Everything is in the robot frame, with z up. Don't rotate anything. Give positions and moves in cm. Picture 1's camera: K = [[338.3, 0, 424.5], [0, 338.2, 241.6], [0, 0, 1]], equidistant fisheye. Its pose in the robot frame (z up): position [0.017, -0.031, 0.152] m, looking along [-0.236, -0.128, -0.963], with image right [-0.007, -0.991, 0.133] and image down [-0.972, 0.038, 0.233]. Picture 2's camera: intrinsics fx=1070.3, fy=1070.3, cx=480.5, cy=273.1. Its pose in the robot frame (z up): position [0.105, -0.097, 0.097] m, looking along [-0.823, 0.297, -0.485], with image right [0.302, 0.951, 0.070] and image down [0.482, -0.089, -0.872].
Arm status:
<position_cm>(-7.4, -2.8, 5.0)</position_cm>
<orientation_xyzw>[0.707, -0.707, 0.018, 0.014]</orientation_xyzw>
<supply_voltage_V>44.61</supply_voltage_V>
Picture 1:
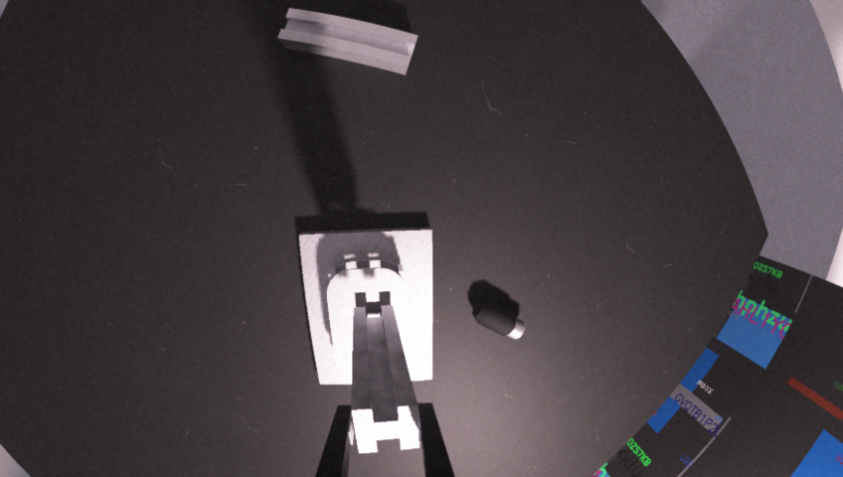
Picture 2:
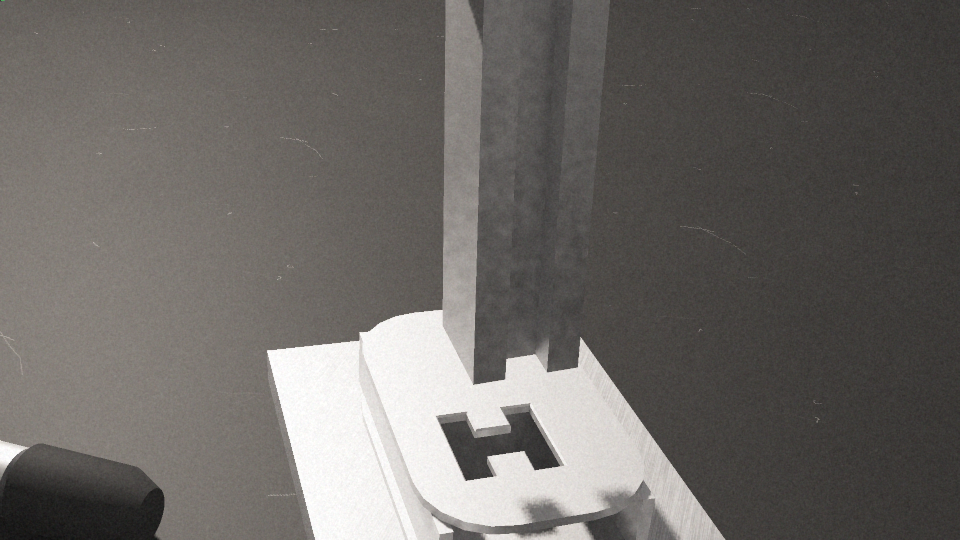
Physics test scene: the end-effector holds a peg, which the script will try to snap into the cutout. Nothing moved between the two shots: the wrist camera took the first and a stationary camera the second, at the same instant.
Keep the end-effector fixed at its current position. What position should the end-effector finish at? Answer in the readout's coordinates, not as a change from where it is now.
(-7.4, -2.8, 5.0)
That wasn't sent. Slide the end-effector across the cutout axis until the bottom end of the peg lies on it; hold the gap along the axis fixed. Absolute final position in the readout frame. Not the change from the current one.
(-7.6, -2.7, 5.0)
